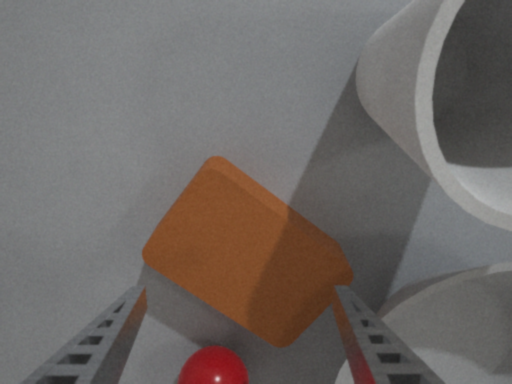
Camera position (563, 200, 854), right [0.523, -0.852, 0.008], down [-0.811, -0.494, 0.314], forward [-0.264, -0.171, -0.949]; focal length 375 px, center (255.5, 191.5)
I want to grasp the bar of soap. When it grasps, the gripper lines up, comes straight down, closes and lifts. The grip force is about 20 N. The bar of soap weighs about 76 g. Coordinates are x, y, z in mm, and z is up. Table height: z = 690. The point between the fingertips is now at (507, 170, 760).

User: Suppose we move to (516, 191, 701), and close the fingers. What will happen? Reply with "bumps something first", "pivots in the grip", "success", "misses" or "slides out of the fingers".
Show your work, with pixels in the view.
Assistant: Open fingertips: (148, 178) and (276, 178)
Their height above the table: 11 mm
Way in: clear.
The fingers overlap it by 12 mm from their tips.
They meet a corner or a slope.
That's too steep for friction to hold.
Answer: slides out of the fingers

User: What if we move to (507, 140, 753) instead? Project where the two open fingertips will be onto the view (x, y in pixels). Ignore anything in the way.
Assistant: (237, 326) and (404, 325)
